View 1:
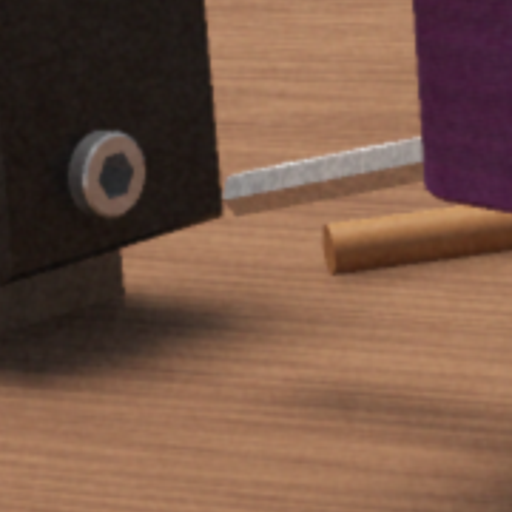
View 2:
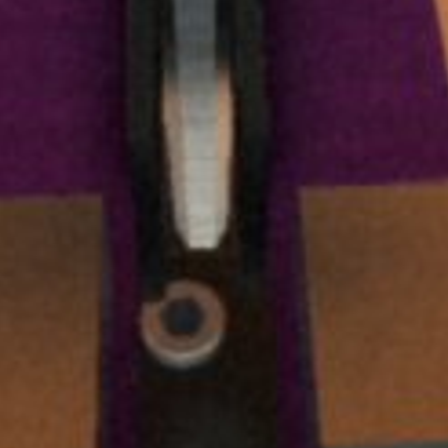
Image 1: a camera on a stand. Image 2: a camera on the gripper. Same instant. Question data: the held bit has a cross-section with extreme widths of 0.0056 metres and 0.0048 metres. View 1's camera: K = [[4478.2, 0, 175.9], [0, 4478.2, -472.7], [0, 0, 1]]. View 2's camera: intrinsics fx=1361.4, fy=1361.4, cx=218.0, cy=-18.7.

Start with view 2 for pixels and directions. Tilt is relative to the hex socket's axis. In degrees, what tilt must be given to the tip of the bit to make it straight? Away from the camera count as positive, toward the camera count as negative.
-13°

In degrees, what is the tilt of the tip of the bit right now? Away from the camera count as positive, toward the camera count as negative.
+13°

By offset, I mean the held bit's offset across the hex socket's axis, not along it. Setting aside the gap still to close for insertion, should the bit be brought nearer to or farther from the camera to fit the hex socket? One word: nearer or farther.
farther

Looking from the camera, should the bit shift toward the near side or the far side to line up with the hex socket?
Far side

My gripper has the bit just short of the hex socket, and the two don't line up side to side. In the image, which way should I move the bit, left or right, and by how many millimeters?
Left, 2.7 mm

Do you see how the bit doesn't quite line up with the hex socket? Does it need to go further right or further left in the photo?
It needs to go further left.
